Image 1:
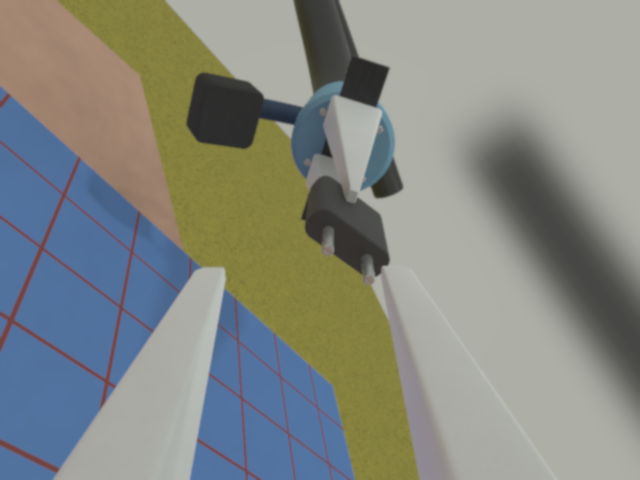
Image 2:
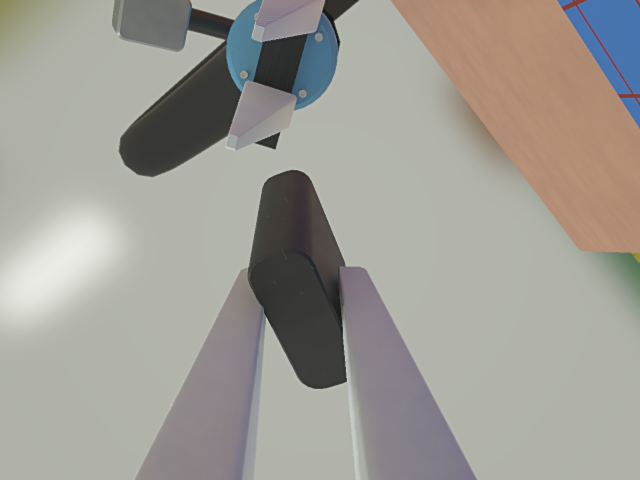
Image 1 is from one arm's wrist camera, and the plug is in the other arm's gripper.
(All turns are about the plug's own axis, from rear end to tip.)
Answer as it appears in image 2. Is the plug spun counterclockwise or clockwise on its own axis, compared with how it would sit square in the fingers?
counterclockwise
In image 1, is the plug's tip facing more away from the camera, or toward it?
toward
